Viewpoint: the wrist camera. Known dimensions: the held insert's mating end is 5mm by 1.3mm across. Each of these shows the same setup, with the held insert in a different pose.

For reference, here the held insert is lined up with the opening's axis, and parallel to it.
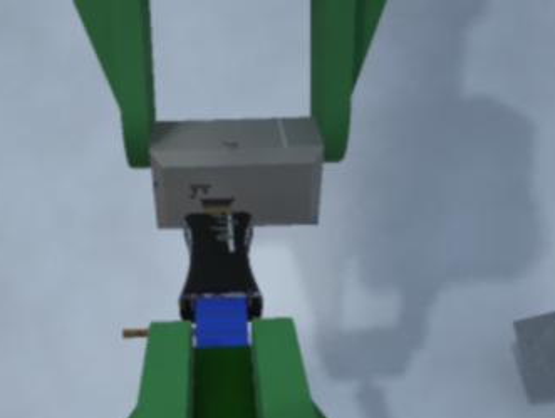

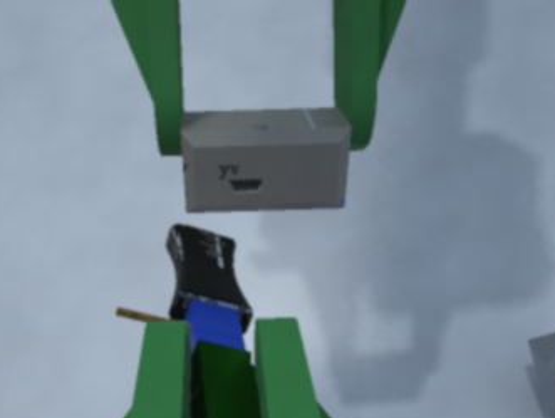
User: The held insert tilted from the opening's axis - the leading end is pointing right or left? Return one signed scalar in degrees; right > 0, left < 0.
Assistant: -4
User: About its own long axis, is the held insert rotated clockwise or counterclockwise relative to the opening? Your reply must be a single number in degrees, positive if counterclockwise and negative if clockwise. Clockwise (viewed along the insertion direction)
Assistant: -20
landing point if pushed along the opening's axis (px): (199, 218)

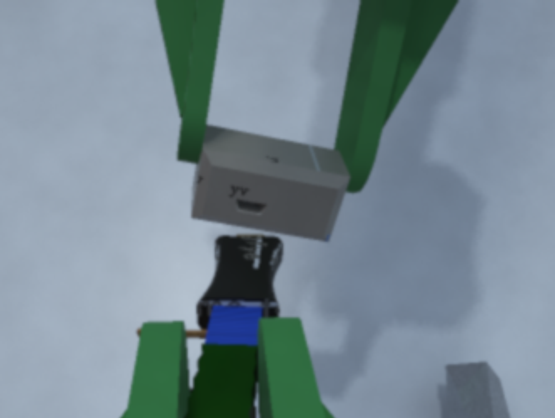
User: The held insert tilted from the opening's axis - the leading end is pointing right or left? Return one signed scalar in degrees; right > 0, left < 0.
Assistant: +6
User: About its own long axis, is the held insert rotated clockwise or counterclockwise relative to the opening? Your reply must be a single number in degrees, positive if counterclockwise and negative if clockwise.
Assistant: +13
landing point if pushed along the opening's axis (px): (245, 196)

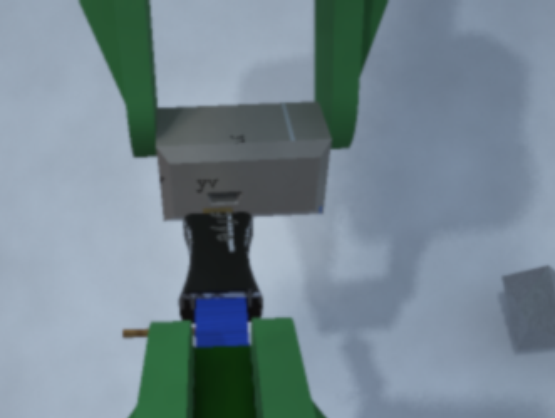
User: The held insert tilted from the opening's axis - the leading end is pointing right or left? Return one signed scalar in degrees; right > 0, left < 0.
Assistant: +2
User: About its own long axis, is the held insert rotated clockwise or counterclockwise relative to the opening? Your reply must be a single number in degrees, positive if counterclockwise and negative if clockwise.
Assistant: 0
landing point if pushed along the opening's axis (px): (216, 200)

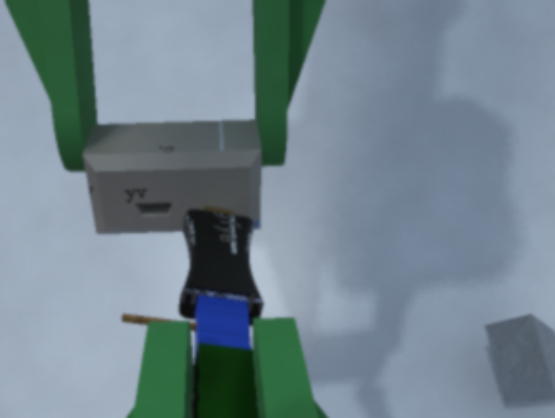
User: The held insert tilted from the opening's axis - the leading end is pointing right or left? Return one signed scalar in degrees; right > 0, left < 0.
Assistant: 0
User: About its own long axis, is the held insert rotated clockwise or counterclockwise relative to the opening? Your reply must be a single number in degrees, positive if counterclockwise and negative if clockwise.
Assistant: -11
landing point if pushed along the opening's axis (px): (217, 210)
